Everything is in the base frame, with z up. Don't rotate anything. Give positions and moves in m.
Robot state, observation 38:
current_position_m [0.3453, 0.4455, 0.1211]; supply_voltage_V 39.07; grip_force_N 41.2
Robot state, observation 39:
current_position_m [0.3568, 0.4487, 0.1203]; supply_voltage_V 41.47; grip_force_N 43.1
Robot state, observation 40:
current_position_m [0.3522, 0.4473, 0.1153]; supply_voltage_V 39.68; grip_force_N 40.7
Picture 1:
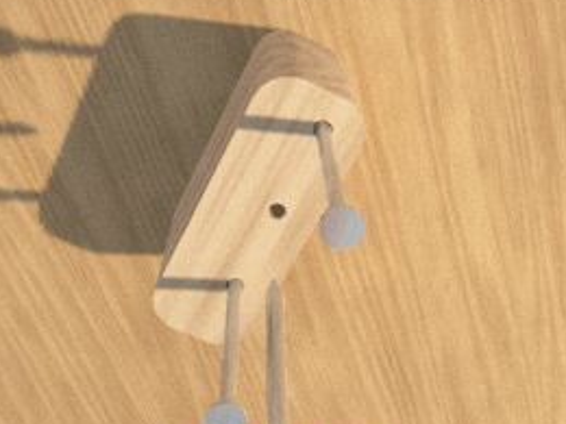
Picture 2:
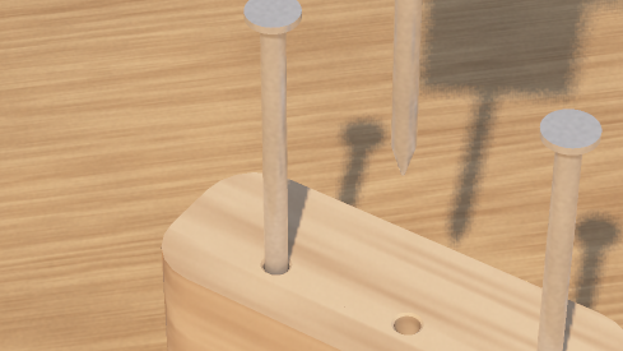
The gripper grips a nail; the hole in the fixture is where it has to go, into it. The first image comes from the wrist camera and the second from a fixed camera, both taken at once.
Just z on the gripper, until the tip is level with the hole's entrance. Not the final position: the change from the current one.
[0.0000, 0.0000, -0.0246]

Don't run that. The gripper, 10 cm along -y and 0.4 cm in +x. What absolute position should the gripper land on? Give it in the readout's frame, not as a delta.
[0.3562, 0.3473, 0.1153]

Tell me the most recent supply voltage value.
39.68 V

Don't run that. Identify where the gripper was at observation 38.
[0.3453, 0.4455, 0.1211]
